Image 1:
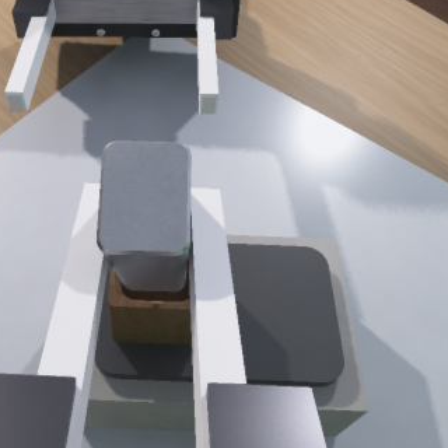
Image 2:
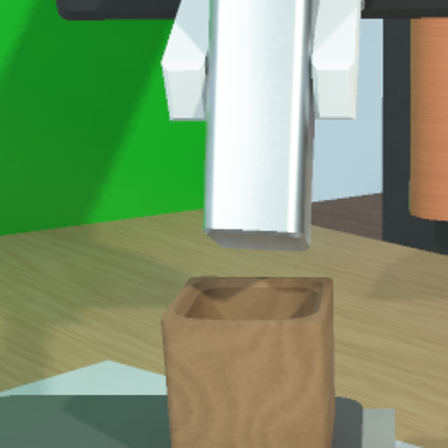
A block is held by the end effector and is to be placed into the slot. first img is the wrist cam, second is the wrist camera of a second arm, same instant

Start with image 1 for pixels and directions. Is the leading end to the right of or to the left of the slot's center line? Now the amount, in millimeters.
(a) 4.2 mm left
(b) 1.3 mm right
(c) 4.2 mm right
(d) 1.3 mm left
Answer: d
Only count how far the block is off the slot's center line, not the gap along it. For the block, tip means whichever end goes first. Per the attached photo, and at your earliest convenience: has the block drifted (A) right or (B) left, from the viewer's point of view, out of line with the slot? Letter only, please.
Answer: B
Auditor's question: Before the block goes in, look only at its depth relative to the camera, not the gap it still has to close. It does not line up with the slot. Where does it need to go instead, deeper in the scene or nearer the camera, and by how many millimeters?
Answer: Deeper in the scene, 3.9 mm
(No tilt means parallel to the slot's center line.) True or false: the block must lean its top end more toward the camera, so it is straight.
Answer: False
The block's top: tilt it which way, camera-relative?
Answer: Away from the camera.
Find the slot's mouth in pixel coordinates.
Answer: (158, 256)
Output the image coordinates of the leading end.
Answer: (155, 251)
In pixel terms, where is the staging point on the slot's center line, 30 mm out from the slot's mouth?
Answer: (161, 209)
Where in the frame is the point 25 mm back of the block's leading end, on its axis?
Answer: (152, 234)
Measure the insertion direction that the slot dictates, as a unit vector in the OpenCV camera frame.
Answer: [-0.03, 0.59, 0.81]
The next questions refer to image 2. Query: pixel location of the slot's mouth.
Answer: (252, 297)
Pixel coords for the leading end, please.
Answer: (258, 242)
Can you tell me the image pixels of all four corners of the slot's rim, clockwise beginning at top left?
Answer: (202, 279), (318, 280), (308, 317), (177, 316)
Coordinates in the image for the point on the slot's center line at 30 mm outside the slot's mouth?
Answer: (245, 150)
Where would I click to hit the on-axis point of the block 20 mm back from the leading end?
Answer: (261, 145)
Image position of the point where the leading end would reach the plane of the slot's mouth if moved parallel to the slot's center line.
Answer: (260, 293)
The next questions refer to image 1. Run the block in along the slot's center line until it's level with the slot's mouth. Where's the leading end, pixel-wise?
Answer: (154, 266)
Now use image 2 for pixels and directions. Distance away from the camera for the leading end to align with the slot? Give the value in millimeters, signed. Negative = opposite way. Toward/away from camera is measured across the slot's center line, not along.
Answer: -3.7
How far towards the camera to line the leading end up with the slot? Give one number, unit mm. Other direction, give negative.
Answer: +3.7
